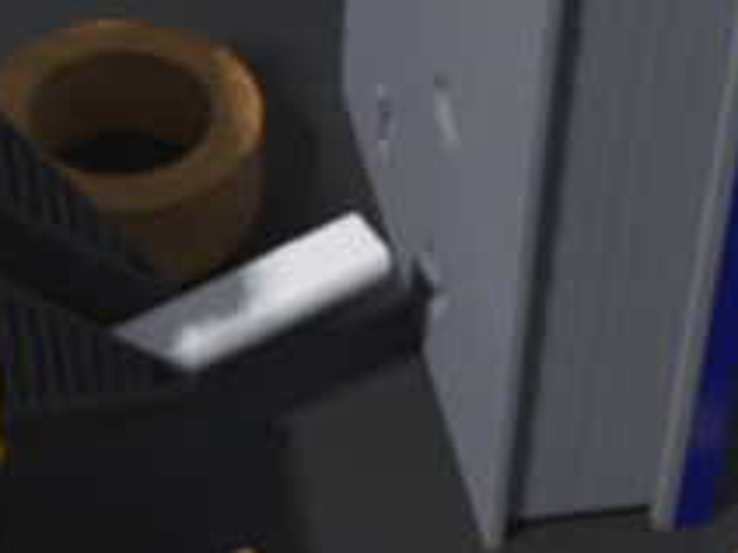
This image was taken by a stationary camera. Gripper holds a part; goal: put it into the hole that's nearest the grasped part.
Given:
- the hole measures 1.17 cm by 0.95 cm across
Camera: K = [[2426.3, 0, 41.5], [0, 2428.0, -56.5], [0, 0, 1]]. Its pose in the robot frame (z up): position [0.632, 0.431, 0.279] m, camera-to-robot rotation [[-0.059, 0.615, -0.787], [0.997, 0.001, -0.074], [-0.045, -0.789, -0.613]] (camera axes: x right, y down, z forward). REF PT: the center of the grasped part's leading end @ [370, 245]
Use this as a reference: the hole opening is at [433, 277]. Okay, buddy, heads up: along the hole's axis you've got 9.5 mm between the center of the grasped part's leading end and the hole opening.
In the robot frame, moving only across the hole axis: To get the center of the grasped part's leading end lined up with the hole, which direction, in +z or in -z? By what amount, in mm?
7.0 mm -z

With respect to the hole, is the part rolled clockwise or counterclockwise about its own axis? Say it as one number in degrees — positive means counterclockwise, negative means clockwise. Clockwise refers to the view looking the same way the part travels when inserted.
-3

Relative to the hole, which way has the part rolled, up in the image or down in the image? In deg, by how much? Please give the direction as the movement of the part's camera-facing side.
3 degrees down

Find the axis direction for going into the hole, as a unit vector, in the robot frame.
[-0.17, 0.99, 0.00]

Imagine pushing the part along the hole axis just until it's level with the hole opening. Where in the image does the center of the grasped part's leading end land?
[435, 238]

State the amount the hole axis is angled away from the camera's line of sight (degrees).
78

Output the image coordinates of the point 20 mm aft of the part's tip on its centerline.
[253, 303]

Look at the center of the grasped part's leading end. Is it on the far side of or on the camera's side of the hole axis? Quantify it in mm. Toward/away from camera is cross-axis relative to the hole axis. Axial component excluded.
Unclear from this view: somewhere between 10.0 mm to the camera's side and 1.0 mm to the far side. I'd look again from closer, or from another side.

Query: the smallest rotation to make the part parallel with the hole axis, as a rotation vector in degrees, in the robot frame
[-4, -1, -21]

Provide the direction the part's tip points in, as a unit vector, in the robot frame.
[-0.51, 0.86, 0.07]

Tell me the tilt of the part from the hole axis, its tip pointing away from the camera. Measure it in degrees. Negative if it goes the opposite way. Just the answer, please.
12

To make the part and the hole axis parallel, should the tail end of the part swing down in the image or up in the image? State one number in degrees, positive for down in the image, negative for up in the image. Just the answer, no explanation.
-18

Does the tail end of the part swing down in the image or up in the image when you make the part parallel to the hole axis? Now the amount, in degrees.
18 degrees up
